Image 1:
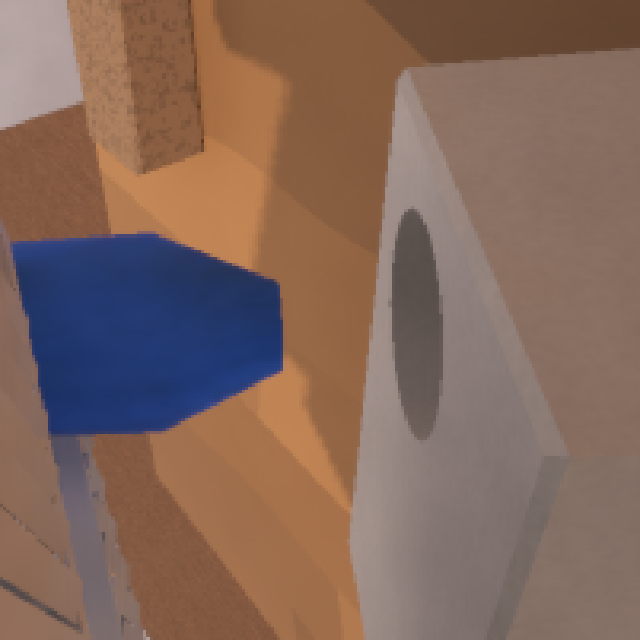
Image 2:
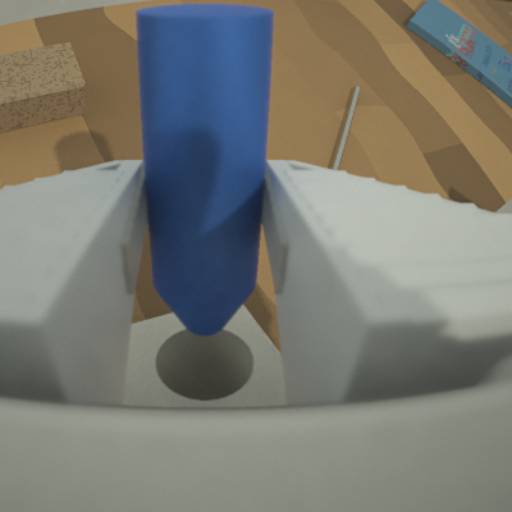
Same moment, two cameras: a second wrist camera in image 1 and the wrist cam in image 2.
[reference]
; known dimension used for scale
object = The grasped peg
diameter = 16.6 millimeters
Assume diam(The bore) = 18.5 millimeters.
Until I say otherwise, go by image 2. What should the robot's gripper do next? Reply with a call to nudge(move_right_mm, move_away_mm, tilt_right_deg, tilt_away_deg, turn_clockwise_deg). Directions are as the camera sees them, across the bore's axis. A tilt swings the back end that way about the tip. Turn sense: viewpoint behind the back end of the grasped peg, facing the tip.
nudge(0.1, -0.4, 0, 0, 0)
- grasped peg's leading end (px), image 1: [280, 326]
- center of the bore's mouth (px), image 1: [413, 324]
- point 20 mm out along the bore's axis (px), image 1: [160, 336]
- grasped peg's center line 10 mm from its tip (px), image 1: [157, 332]
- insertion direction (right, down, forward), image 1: [0.99, -0.05, -0.14]
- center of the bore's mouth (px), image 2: [204, 360]
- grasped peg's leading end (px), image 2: [204, 320]
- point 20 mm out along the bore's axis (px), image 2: [205, 279]
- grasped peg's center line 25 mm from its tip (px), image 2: [204, 193]
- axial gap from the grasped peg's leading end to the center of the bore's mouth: 10.3 mm
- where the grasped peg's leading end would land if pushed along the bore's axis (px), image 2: [204, 359]
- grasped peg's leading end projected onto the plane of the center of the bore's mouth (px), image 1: [412, 320]
